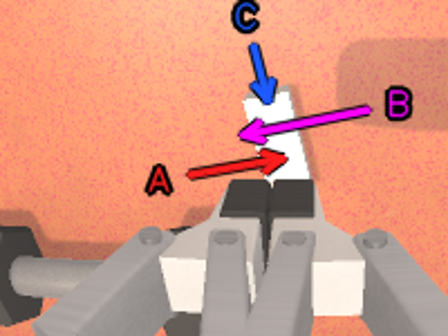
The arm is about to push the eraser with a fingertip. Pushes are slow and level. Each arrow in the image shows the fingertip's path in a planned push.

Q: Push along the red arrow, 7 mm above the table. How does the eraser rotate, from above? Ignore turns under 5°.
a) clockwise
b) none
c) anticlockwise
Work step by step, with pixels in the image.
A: The push goes from (190, 174) to (282, 158).
In the image, it goes mostly right.
The center of mass is at (279, 142).
The push's line passes below the center of mass.
Pushing right, below the center of mass, turns it counterclockwise.
Answer: c
